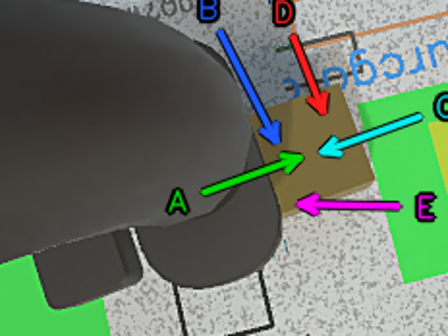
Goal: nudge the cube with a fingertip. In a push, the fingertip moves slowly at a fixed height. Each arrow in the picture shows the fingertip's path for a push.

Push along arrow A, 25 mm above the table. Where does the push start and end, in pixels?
From [204, 192] to [299, 157]

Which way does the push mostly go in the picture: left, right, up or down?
right

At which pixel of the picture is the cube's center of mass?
[308, 154]

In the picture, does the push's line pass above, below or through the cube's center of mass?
Through it

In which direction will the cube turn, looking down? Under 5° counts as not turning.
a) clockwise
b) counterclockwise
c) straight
c
